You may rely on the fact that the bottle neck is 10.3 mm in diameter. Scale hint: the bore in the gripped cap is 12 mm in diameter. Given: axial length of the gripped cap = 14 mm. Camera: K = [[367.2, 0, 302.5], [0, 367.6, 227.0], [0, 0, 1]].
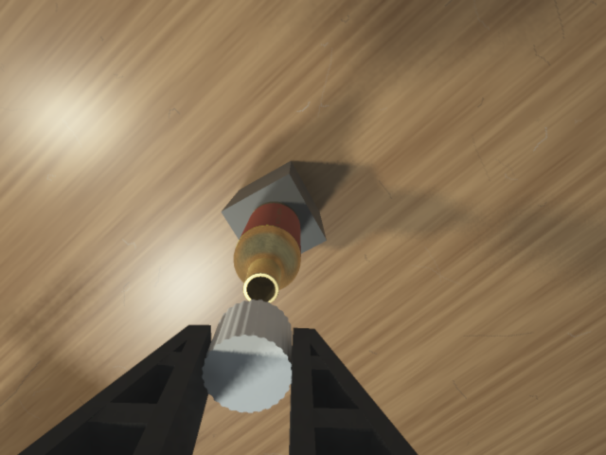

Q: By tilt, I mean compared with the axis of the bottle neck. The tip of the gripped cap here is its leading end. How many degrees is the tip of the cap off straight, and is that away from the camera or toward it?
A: 2°, away from the camera
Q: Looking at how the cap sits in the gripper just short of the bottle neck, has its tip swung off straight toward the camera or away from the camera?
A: Its tip has swung 2° away from the camera.
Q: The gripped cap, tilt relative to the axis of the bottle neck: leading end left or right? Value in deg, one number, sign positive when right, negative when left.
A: -1
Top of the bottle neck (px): [260, 289]
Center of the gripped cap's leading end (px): [254, 333]
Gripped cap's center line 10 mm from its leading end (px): [250, 360]
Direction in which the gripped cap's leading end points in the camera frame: [-0.03, -0.25, 0.97]
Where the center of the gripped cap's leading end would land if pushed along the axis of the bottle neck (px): [263, 289]
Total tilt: 2°
